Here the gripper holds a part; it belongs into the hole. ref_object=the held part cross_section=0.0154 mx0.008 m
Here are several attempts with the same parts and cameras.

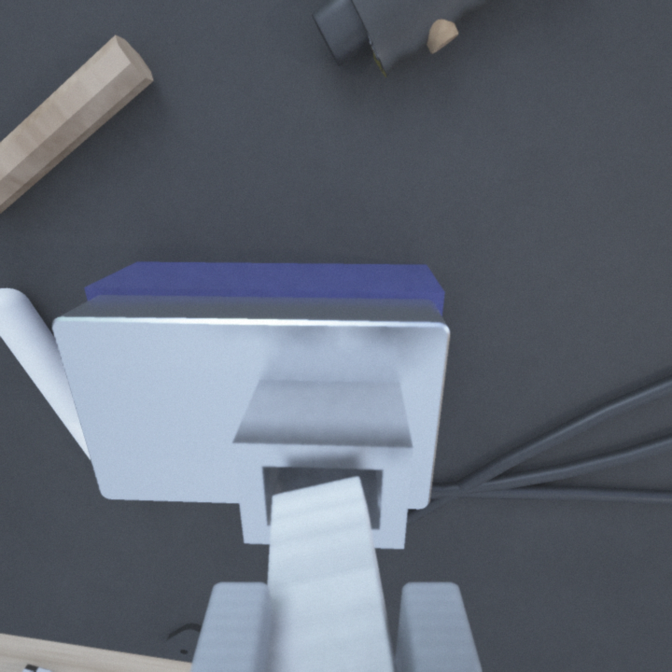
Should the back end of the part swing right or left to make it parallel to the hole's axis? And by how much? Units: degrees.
left, 7.8°
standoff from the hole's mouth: 3.4 mm

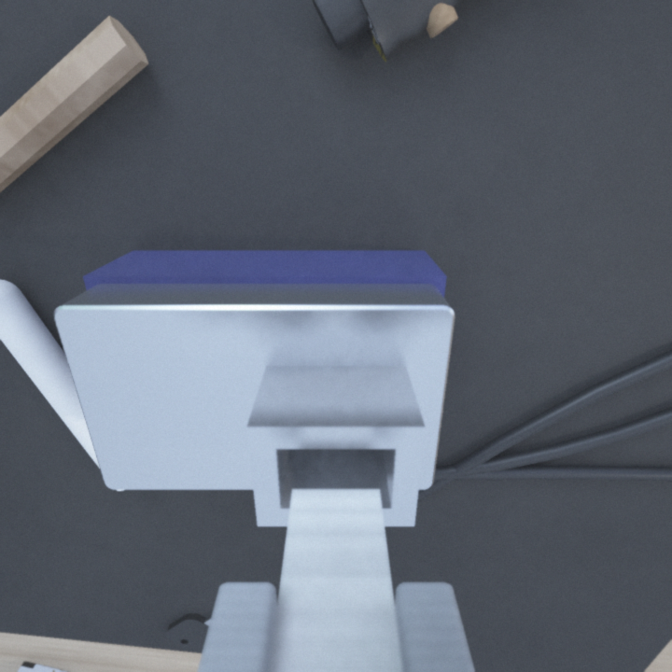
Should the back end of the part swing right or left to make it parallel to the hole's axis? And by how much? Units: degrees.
0.0°
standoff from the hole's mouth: 5.7 mm

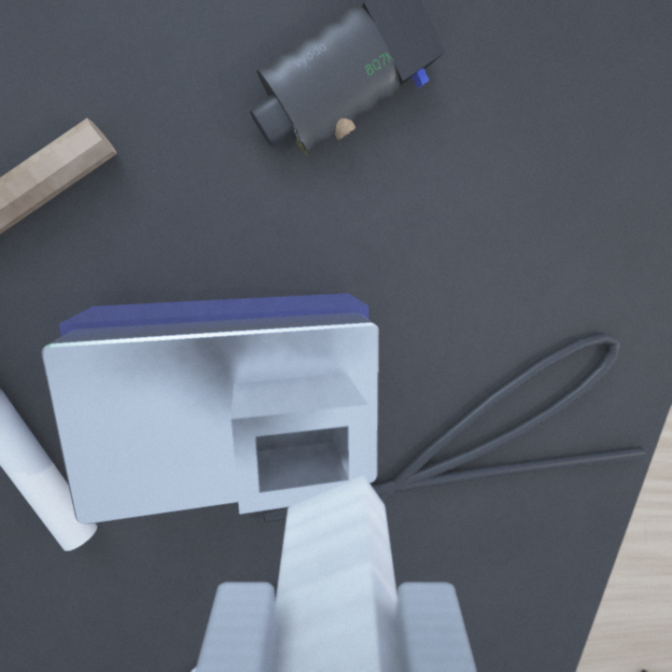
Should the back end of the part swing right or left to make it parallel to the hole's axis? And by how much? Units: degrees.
right, 13.8°
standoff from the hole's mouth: 25.7 mm
